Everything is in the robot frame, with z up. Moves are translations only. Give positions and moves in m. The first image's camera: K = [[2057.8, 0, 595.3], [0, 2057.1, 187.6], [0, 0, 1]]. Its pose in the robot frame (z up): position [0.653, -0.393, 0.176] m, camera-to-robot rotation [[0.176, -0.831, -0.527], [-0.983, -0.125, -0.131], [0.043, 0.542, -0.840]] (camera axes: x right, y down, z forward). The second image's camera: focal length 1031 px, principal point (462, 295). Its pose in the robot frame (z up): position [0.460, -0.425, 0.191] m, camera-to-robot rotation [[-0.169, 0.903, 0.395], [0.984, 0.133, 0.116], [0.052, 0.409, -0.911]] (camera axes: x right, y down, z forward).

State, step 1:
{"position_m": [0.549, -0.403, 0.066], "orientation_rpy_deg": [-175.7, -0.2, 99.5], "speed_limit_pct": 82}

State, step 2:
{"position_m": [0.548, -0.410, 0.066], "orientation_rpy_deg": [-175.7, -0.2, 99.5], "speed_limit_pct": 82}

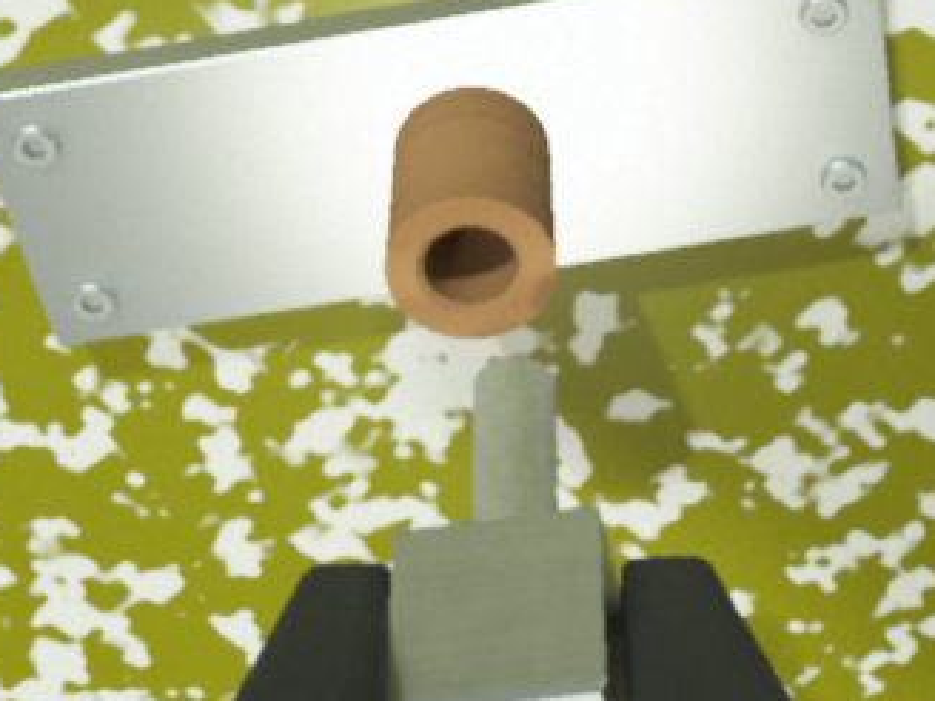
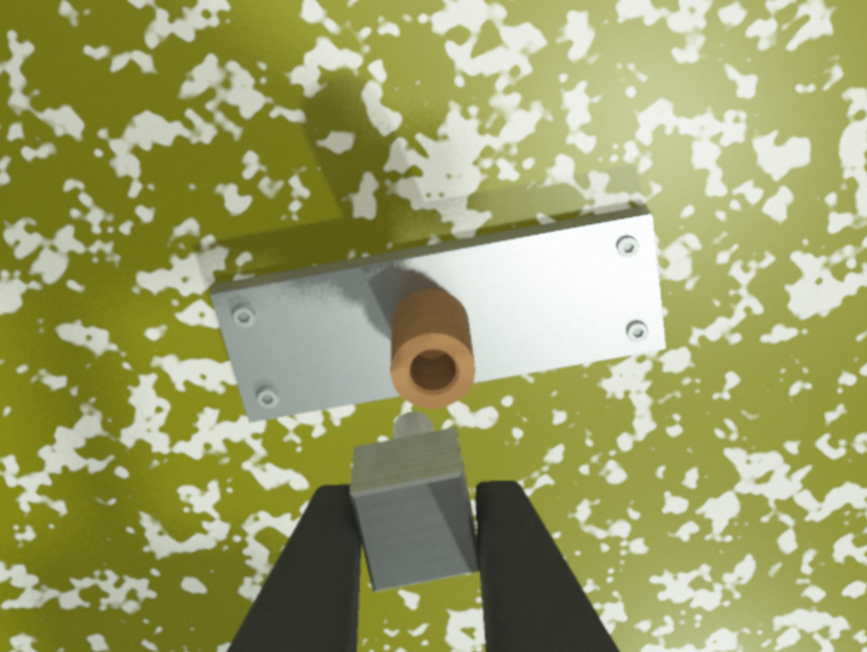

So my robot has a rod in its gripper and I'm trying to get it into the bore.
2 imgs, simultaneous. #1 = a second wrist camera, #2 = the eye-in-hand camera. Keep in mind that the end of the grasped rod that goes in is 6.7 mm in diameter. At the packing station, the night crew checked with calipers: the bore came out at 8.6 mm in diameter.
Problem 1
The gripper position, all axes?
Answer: [0.548, -0.410, 0.066]
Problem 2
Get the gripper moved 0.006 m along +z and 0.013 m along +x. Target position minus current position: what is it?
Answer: [0.013, 0.000, 0.006]
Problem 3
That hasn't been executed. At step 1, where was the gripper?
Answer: [0.549, -0.403, 0.066]
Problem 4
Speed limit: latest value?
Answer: 82%
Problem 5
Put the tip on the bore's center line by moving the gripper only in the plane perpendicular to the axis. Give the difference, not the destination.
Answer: [-0.002, 0.004, 0.000]
